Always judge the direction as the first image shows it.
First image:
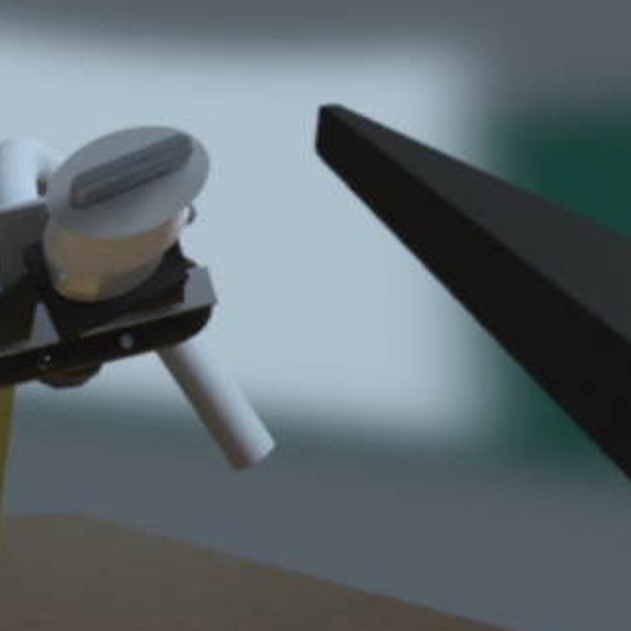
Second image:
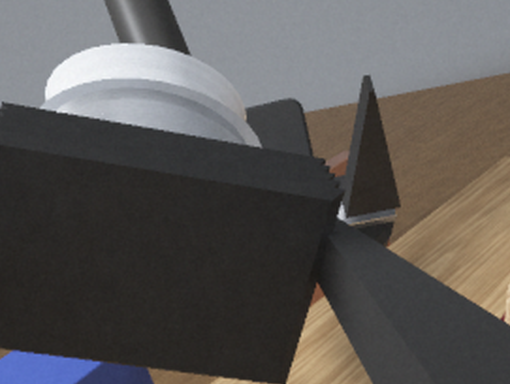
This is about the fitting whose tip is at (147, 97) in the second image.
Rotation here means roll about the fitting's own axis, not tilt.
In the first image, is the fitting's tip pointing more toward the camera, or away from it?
Toward

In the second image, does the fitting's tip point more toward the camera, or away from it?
Away

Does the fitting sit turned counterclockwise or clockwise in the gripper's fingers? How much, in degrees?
Counterclockwise, 11°
